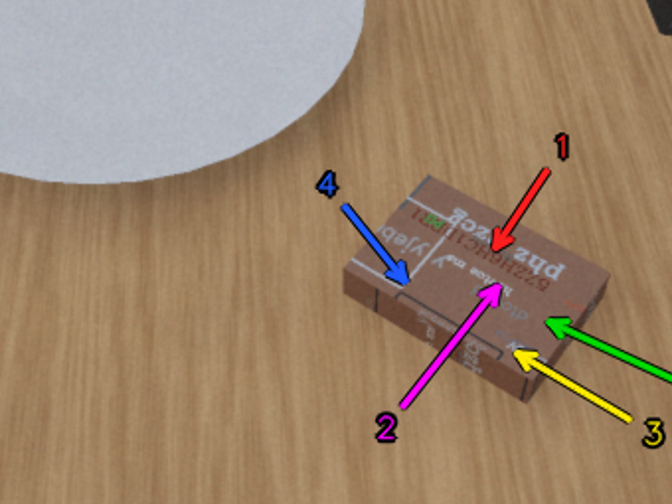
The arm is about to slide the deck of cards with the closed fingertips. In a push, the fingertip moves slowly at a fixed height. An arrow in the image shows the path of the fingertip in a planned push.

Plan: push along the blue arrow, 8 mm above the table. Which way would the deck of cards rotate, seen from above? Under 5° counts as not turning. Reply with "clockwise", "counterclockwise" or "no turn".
counterclockwise
